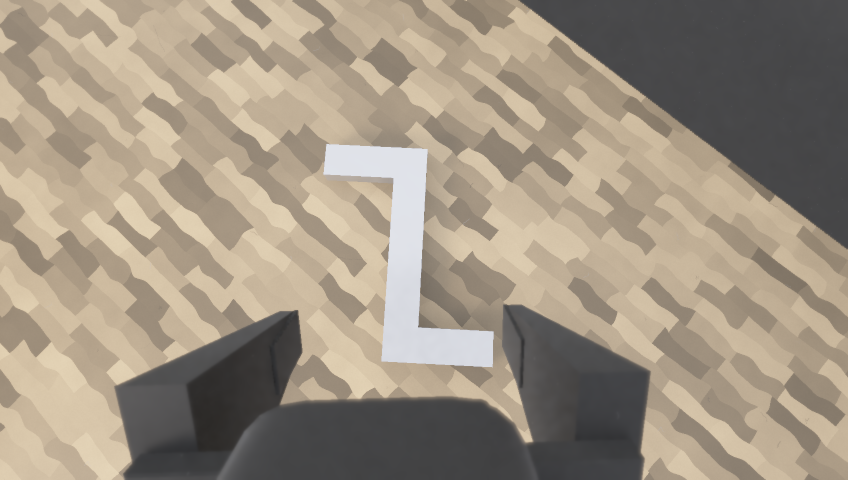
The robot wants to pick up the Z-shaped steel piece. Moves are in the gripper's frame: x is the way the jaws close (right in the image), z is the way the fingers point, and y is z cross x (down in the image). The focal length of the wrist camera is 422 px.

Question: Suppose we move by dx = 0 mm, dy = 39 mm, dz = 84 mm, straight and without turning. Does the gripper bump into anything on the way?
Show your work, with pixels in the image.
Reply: Path of the gripper's tip: (401, 328) to (410, 324)
Height above the table: 135 mm to 42 mm
Nothing is in the way.
Answer: No

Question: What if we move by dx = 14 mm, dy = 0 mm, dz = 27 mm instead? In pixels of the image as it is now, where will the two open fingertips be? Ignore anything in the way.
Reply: (352, 300) and (524, 295)

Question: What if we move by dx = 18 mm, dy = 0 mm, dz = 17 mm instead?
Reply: (358, 310) and (539, 304)
